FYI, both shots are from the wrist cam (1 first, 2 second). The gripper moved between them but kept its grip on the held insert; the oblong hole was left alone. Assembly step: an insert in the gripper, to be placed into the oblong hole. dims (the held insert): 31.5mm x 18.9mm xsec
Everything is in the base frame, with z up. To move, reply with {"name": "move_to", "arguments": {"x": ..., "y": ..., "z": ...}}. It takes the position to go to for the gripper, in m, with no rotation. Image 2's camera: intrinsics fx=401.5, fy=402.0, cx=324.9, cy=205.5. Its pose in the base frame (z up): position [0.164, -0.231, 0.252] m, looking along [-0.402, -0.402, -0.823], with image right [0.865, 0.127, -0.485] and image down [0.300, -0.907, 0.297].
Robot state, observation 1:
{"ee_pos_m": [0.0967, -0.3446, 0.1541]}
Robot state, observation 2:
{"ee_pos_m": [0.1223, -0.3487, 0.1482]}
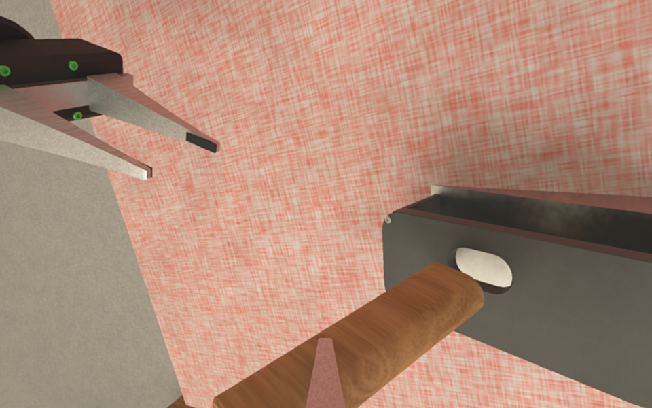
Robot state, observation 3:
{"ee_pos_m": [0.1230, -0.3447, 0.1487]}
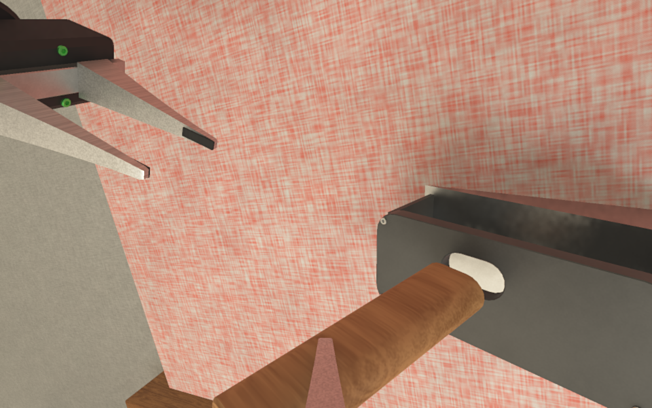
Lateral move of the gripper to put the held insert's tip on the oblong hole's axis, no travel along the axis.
{"name": "move_to", "arguments": {"x": 0.1245, "y": -0.3443, "z": 0.1491}}
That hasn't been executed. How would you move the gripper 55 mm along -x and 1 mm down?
{"name": "move_to", "arguments": {"x": 0.0680, "y": -0.3447, "z": 0.1477}}
